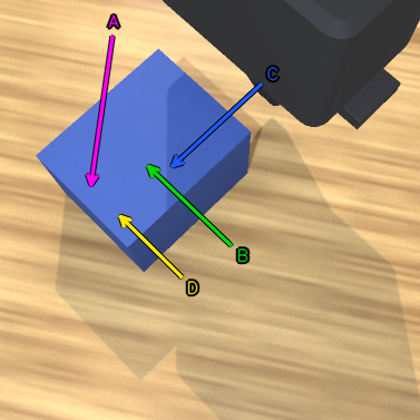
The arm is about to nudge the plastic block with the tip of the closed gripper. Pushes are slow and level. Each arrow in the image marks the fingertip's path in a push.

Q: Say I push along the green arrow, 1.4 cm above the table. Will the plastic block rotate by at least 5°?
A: No.
